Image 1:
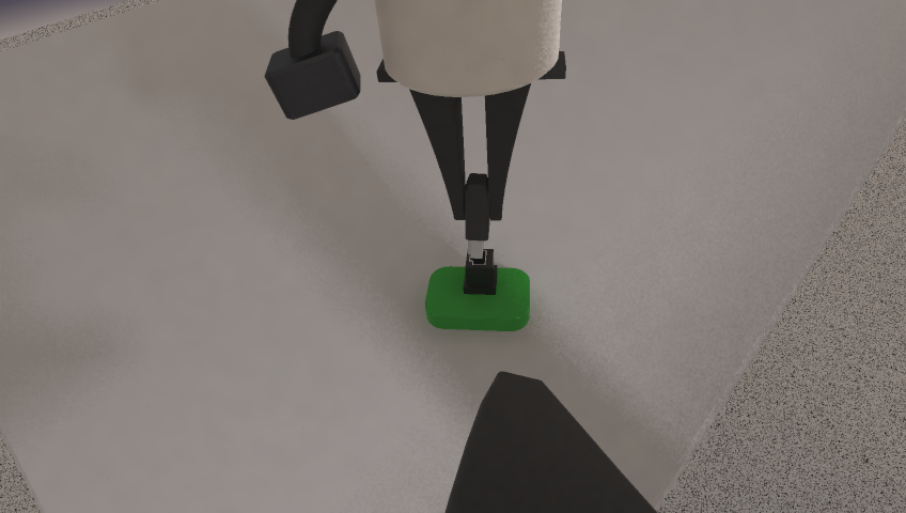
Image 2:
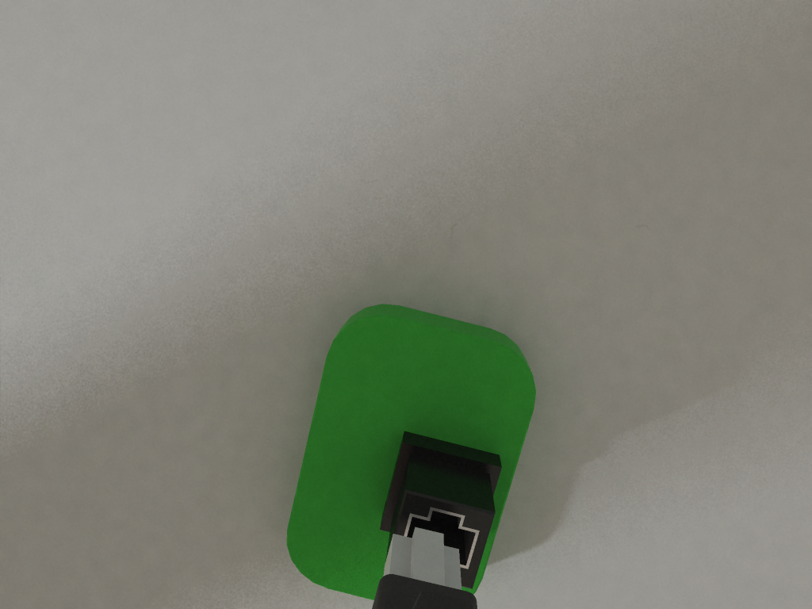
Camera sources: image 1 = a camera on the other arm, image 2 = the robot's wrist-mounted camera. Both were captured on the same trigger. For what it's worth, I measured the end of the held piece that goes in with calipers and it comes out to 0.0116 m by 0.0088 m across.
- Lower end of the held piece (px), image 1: (477, 252)
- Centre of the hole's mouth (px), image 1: (479, 257)
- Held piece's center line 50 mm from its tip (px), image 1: (477, 183)
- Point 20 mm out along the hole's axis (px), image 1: (478, 233)
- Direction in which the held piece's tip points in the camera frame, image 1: [0.03, 0.75, 0.66]
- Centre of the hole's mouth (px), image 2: (439, 541)
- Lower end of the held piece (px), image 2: (421, 556)
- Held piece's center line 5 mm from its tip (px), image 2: (421, 575)
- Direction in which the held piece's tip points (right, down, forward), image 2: [0.04, -0.25, 0.97]
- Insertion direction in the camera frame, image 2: [0.05, -0.20, 0.98]
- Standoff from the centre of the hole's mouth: 7.5 mm
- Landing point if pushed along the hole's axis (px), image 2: (422, 533)
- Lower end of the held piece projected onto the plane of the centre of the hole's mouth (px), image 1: (478, 261)
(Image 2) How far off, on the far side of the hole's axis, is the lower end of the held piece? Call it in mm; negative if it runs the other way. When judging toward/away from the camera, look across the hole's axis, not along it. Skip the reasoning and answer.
-1.4
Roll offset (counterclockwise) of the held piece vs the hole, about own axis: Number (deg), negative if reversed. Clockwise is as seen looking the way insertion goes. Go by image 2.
0
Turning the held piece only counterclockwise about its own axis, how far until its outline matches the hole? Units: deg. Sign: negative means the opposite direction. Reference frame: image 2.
0
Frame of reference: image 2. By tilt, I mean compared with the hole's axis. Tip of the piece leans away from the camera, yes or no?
No
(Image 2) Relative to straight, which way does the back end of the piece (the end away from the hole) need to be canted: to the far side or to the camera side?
Camera side
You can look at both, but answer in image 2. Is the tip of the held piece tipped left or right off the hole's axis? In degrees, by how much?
Left, 1°
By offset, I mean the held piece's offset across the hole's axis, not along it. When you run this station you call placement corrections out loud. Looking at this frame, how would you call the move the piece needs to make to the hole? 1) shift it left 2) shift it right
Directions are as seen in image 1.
2
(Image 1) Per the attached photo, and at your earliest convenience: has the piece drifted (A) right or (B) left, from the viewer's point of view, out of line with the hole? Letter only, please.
B
